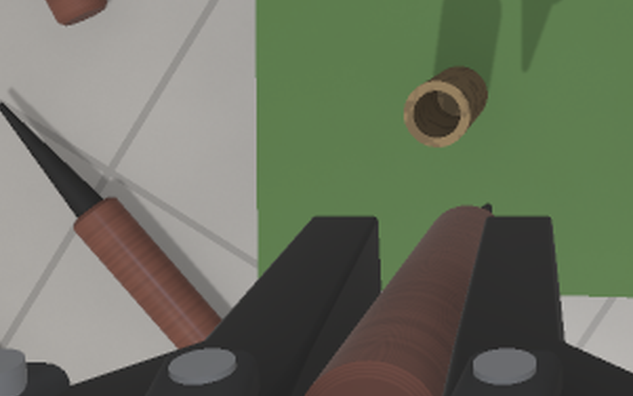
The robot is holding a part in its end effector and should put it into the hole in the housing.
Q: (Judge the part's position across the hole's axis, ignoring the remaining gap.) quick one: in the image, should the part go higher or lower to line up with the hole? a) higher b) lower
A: a

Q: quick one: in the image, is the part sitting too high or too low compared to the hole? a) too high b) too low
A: b

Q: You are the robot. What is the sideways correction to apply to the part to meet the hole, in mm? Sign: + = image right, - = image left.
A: -9 mm

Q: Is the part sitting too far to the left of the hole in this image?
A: No

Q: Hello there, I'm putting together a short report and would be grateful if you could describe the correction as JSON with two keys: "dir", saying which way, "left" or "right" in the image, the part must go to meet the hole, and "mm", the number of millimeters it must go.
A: {"dir": "left", "mm": 9}

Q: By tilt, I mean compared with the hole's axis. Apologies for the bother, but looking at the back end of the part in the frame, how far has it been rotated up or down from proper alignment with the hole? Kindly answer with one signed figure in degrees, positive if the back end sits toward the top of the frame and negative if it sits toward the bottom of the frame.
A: +2°

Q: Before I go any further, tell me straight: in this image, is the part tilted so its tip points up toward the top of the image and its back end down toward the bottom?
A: No

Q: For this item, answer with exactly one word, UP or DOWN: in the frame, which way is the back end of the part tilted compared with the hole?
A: UP
